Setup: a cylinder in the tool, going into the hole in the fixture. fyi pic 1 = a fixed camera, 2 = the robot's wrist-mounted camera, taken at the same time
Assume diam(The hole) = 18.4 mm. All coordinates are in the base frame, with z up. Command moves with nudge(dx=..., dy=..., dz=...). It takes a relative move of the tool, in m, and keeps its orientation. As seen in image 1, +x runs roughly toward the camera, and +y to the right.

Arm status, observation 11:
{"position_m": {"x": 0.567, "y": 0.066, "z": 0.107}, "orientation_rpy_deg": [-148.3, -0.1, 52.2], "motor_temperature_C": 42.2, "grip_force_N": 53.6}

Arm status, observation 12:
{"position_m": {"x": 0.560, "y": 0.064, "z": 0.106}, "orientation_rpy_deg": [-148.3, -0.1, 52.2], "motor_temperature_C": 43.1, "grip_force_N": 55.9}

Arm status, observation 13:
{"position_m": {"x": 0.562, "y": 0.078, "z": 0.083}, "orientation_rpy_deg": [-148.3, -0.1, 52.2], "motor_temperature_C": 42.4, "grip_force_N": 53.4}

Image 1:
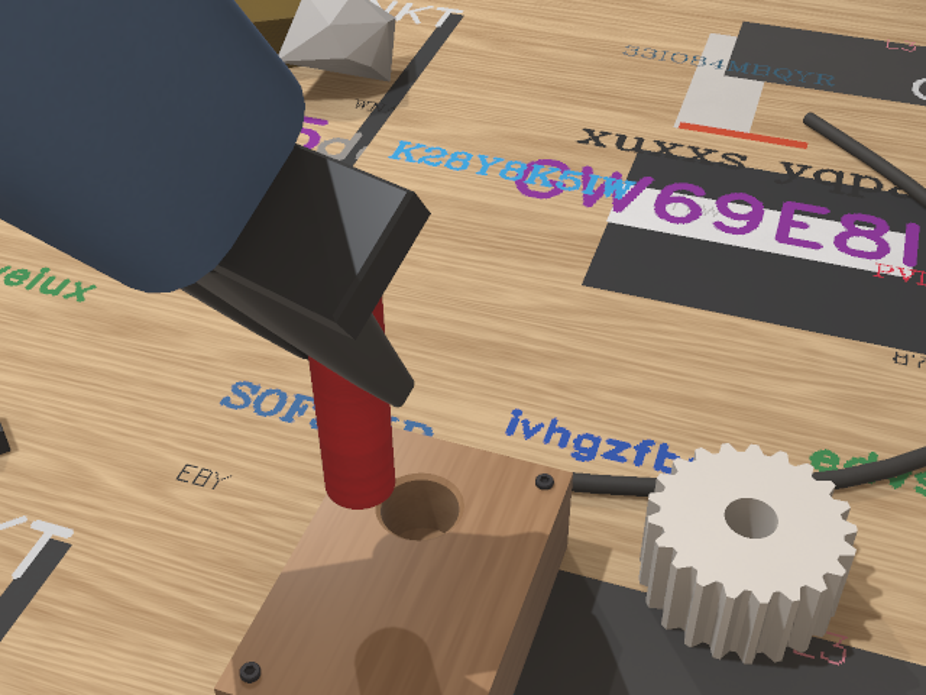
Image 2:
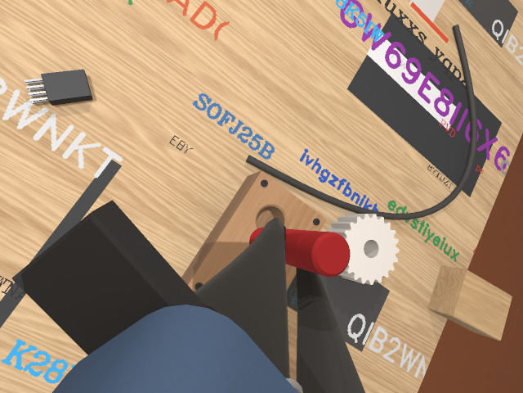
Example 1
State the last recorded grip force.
53.4 N
